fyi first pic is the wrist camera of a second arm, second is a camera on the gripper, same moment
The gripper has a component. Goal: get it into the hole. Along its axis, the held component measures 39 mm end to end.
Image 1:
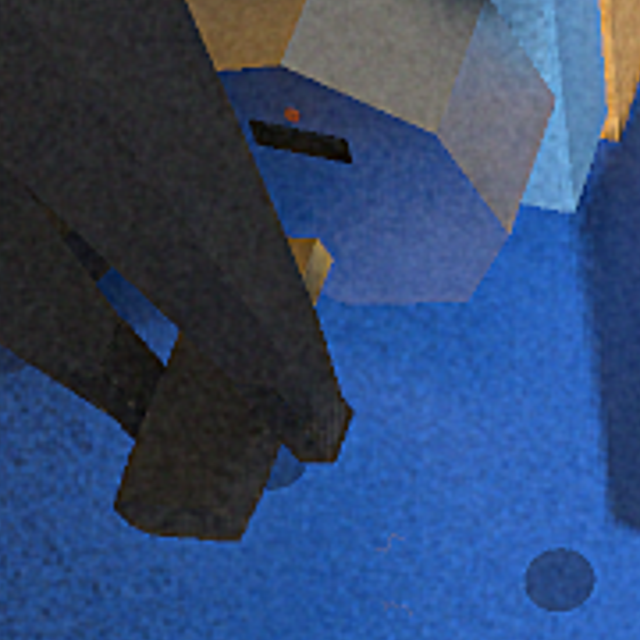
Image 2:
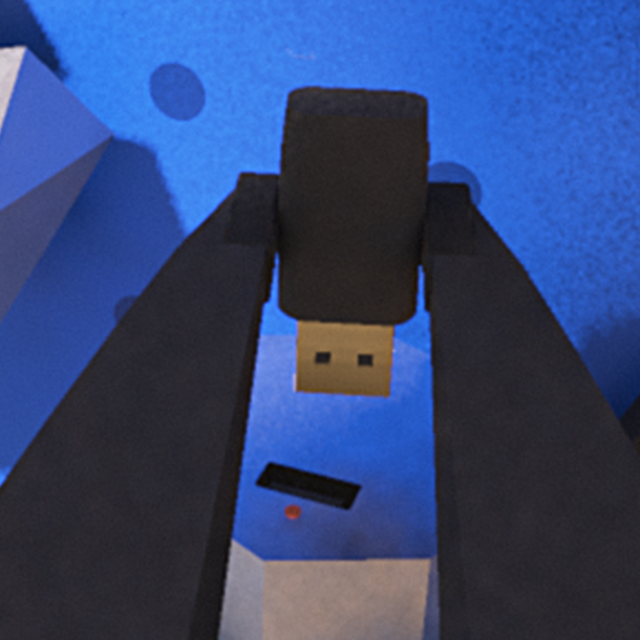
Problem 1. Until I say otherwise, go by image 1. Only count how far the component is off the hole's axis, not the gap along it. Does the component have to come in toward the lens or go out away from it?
in

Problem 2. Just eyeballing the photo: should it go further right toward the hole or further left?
It should go further left.

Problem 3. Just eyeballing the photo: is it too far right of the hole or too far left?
It's too far right.

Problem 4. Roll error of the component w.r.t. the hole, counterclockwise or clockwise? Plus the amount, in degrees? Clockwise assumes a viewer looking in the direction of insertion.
Counterclockwise, 17°

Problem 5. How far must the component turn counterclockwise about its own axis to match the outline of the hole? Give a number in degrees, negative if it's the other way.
-17
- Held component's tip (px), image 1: (284,246)
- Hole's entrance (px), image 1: (300,141)
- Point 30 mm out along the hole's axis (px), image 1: (218,349)
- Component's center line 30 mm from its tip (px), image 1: (203,454)
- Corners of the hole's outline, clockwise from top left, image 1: (247,118), (346,138), (353,164), (255,144)
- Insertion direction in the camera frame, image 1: [0.27, -0.89, 0.36]
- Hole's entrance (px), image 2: (308,485)
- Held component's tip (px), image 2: (342,385)
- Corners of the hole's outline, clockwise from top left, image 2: (268,460), (363,485), (349,511), (252,485)
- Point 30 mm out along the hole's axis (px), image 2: (316,280)
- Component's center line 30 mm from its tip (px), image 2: (353,175)
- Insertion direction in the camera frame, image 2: [-0.03, 0.87, 0.49]
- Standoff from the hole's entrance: 9.0 mm
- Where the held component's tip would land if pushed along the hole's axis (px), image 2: (339,441)
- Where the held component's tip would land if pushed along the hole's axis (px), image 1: (307,188)
